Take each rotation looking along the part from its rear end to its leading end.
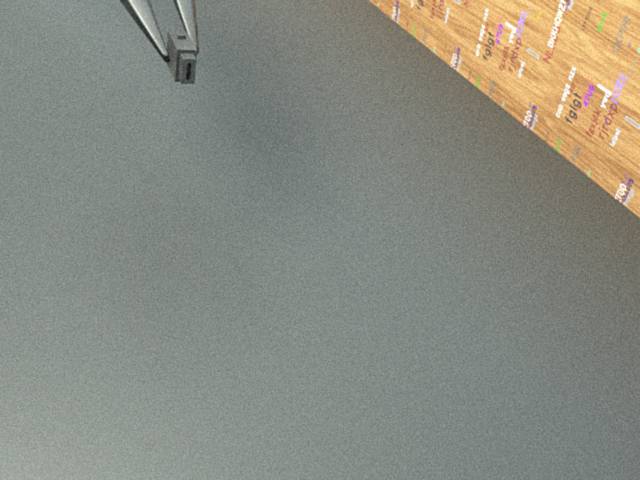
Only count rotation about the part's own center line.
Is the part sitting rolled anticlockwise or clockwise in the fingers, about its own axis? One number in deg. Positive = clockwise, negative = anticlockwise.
-19.3
